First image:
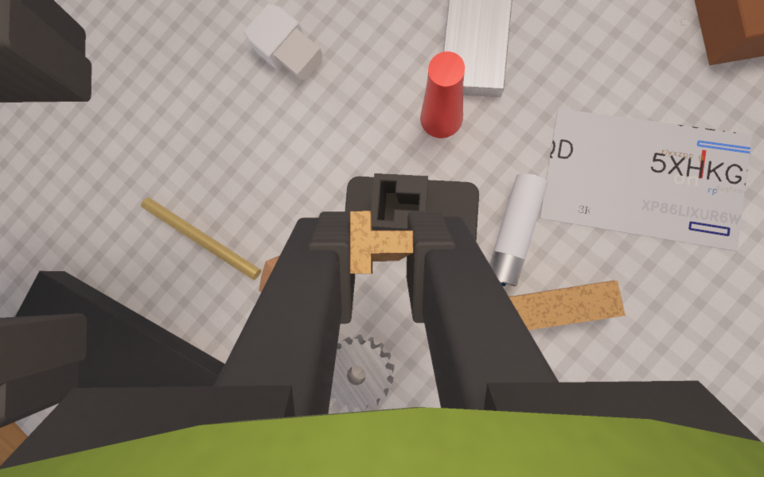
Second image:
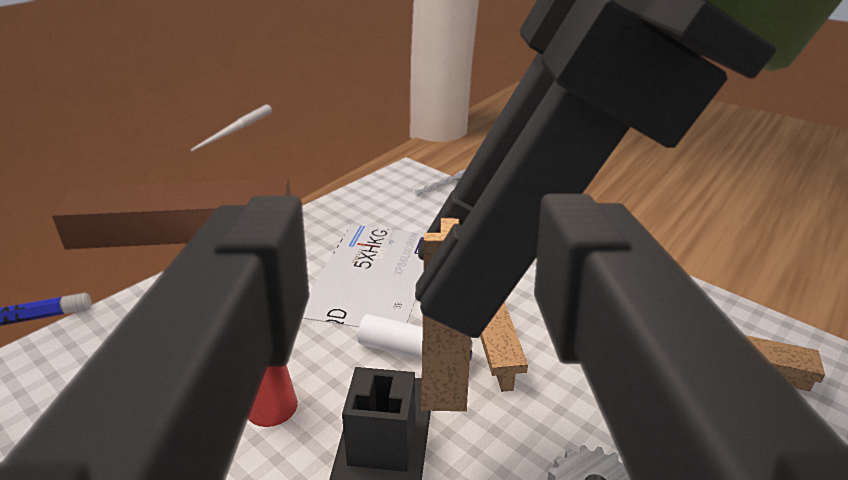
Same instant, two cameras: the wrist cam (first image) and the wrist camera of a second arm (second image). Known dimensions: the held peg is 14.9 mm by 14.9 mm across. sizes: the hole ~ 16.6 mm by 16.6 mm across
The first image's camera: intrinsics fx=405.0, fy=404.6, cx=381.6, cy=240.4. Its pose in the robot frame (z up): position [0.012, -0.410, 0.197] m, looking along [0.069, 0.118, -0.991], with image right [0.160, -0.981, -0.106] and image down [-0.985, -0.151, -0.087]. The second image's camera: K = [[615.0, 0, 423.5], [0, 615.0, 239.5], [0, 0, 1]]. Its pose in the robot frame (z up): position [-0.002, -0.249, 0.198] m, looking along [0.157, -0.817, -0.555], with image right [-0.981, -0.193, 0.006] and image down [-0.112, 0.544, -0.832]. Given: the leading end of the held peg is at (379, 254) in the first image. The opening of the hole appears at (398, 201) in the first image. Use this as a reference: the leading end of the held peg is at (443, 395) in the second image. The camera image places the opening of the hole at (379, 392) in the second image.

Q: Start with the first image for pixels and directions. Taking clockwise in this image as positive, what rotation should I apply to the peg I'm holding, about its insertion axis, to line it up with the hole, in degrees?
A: +5°

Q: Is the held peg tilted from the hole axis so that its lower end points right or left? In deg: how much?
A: Left, 7°

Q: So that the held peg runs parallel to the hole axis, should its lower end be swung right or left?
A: Right

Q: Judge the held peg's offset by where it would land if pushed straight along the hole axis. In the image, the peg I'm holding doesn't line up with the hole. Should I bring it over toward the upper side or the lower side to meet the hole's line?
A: upper

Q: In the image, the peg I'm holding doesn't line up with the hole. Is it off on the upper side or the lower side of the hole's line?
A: lower

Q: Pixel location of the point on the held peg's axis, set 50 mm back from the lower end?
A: (380, 245)

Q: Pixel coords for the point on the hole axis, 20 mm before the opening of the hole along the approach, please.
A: (395, 191)

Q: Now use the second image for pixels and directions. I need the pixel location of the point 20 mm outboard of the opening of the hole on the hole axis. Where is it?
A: (377, 351)

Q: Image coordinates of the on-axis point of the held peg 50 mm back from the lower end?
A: (448, 266)

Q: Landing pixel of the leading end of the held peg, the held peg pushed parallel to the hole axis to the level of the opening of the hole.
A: (443, 410)

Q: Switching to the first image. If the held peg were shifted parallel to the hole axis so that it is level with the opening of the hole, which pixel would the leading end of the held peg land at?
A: (381, 255)

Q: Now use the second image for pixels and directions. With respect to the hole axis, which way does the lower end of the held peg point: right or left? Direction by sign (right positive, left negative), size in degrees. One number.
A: -1
